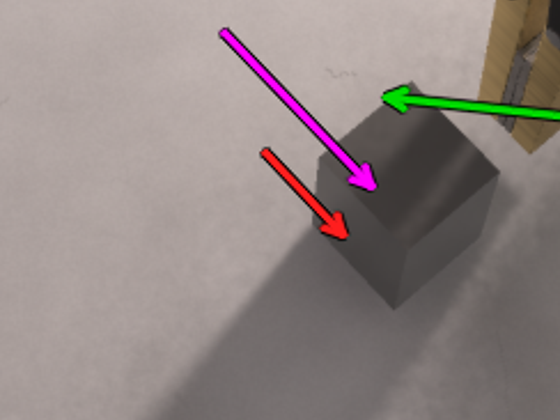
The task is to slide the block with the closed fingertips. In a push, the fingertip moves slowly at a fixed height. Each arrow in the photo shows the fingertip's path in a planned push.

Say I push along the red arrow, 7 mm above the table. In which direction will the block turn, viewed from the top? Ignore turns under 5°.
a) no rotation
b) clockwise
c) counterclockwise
c
